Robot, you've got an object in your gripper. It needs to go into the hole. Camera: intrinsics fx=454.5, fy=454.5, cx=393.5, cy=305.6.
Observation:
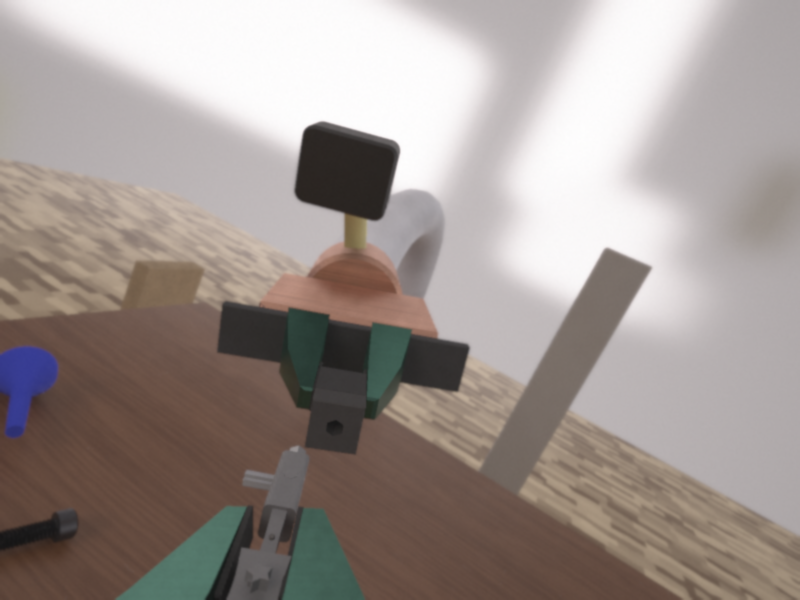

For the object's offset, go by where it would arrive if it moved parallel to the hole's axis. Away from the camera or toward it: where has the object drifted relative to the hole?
Away from it

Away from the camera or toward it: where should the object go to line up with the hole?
Toward it

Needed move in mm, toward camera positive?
3.3 mm

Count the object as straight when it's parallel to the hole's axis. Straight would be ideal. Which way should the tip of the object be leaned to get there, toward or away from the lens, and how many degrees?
Toward the lens, 2°

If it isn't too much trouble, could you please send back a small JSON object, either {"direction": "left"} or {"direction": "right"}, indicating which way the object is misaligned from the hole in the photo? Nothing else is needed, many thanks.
{"direction": "left"}

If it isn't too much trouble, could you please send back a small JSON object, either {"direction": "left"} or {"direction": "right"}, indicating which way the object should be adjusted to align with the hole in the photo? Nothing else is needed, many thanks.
{"direction": "right"}
